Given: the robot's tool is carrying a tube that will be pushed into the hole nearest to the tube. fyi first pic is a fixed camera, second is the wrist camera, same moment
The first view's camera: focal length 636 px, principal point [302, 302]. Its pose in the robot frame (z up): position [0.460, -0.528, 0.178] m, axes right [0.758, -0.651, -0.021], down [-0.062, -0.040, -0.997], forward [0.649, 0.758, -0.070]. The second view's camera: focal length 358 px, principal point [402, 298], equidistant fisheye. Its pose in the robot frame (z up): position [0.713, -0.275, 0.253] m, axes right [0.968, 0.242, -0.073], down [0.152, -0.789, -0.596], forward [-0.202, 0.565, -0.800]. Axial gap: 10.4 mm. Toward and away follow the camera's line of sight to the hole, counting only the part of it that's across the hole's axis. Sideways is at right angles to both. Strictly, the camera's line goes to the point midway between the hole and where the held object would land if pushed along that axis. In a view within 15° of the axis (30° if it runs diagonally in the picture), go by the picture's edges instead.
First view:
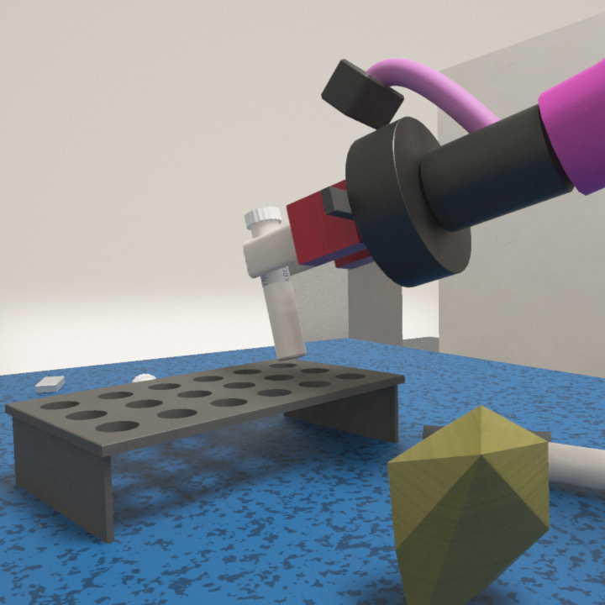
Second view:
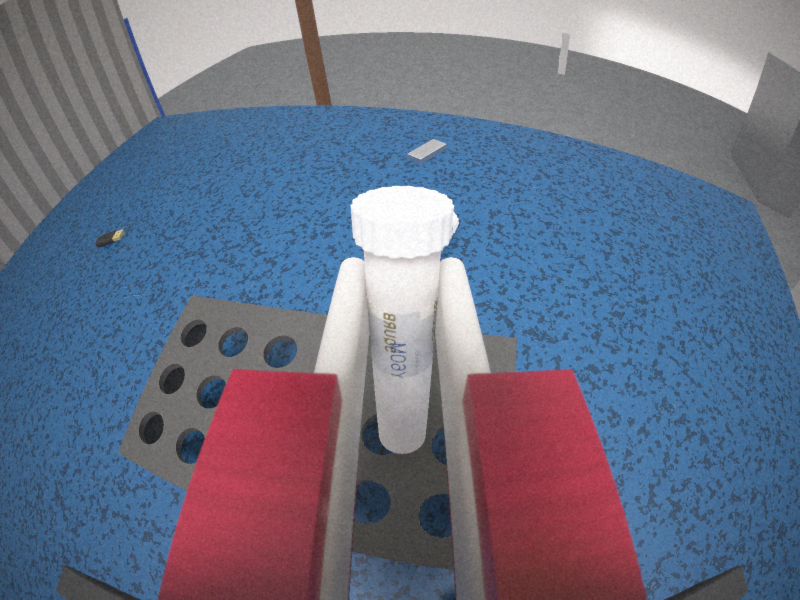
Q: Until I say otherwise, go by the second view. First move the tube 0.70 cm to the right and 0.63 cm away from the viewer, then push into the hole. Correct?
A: No. That move goes the wrong way. Swing the tube's back end 9 degrees to the left and 14 degrees toward the viewer, pivoting on its tip. Move the tube 0.70 cm to the left and 0.63 cm away from the viewer. Then push it straight in.

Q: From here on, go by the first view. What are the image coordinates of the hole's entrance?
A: [279, 377]

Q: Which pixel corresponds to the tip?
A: [292, 358]

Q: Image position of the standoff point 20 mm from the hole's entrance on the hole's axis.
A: [278, 343]

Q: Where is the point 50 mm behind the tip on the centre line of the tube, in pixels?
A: [275, 276]

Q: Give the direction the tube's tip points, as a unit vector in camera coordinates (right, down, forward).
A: [0.21, 0.97, -0.15]

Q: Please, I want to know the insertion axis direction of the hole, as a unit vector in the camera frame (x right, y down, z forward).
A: [0.02, 1.00, 0.07]

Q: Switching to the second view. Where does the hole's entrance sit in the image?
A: [382, 433]

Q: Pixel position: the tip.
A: [402, 435]

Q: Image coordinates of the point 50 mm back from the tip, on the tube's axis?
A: [402, 340]

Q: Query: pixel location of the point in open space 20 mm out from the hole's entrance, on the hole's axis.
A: [376, 419]

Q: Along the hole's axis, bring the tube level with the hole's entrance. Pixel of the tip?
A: [404, 441]

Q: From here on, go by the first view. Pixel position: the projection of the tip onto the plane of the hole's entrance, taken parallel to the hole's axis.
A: [292, 375]

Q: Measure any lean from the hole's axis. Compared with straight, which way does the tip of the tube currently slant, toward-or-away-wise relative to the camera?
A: Toward the camera

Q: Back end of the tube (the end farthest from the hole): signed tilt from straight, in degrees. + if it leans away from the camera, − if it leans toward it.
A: 13°
